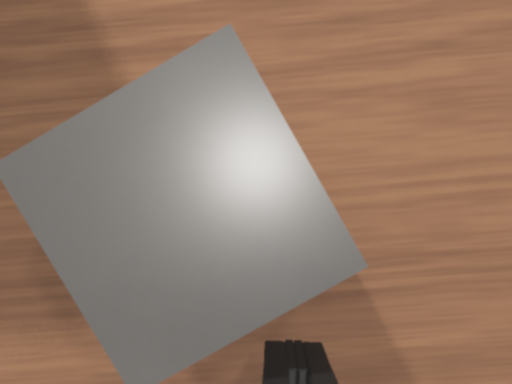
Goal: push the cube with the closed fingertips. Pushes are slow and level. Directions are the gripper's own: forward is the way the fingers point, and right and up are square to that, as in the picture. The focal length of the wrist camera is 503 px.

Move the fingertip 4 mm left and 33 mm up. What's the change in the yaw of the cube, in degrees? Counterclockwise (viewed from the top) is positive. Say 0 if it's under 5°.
15

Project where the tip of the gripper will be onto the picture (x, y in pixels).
(283, 239)

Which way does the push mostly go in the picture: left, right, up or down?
up

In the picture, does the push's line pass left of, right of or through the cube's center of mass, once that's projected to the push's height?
Right of it

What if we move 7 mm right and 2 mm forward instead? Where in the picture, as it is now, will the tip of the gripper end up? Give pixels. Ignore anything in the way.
(315, 347)

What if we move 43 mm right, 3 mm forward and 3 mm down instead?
(432, 361)
